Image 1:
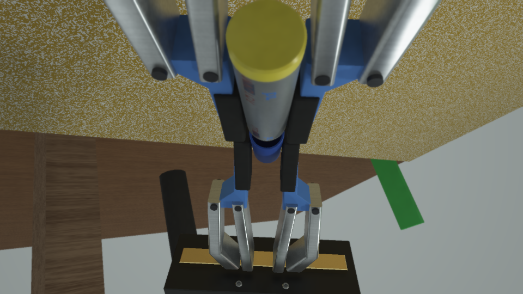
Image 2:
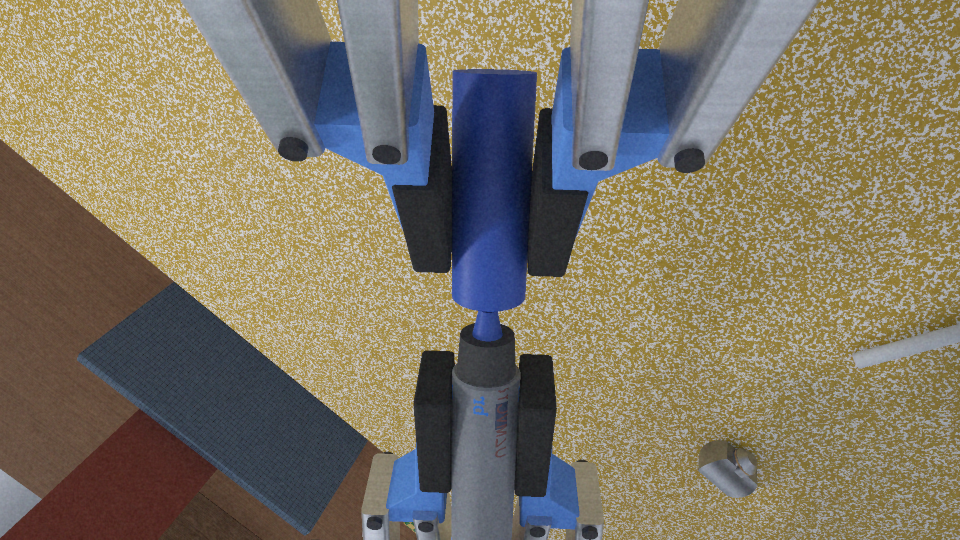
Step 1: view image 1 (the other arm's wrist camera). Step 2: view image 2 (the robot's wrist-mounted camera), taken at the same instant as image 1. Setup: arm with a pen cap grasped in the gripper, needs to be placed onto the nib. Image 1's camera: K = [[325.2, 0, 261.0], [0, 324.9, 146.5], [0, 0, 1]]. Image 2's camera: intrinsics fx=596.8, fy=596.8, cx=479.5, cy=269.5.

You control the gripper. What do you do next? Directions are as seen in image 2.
It's lined up and straight, so slide it straight on.
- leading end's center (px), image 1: (266, 132)
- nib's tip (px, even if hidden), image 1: (266, 130)
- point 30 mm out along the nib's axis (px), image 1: (266, 142)
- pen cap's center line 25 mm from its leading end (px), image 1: (266, 141)
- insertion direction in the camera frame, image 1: [-0.02, -0.18, -0.98]
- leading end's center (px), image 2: (488, 296)
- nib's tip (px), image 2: (488, 308)
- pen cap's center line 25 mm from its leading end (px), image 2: (491, 196)
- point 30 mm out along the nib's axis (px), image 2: (491, 189)
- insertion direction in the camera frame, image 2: [-0.02, 0.93, 0.37]
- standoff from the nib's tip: 3.4 mm
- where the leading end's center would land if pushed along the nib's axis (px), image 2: (488, 309)
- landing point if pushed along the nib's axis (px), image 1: (266, 130)
